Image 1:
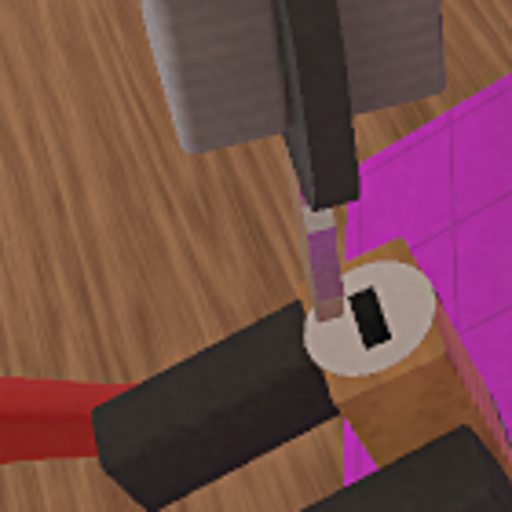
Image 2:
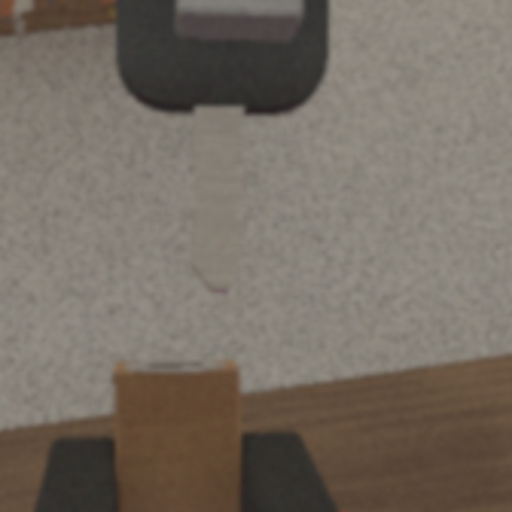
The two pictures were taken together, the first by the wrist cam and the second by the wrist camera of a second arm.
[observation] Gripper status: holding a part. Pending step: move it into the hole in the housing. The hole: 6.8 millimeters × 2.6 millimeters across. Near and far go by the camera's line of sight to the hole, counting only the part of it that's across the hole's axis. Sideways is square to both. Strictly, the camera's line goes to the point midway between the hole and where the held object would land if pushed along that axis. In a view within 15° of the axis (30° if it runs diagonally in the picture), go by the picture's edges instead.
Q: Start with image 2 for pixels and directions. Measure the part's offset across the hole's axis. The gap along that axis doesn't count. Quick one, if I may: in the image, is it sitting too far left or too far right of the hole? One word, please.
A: right

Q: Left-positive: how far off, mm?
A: -5.5 mm

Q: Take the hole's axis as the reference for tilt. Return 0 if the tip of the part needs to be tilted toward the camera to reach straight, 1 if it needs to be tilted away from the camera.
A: 1

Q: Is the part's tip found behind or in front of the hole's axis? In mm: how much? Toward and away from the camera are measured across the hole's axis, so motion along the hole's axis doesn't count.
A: in front, 1.6 mm

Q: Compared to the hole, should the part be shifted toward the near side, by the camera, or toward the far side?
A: Toward the far side, 1.6 mm.

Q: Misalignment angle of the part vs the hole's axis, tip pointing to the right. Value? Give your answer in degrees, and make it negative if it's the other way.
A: -2

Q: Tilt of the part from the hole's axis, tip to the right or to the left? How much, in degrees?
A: left, 2°
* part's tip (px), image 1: [327, 311]
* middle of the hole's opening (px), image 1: [369, 317]
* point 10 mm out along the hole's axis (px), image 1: [329, 251]
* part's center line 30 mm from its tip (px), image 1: [291, 56]
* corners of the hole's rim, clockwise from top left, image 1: [347, 297], [373, 285], [392, 338], [365, 351]
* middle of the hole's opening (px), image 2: [175, 365]
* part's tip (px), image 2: [219, 291]
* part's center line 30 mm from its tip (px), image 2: [221, 52]
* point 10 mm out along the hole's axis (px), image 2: [173, 284]
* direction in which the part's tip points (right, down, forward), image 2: [-0.02, 0.99, -0.12]
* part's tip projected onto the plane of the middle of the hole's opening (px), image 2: [220, 366]
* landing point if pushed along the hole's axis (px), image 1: [365, 370]

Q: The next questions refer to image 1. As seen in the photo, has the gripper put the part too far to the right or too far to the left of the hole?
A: It has put it too far to the left.

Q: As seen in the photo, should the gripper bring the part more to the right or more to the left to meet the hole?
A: It should bring it more to the right.
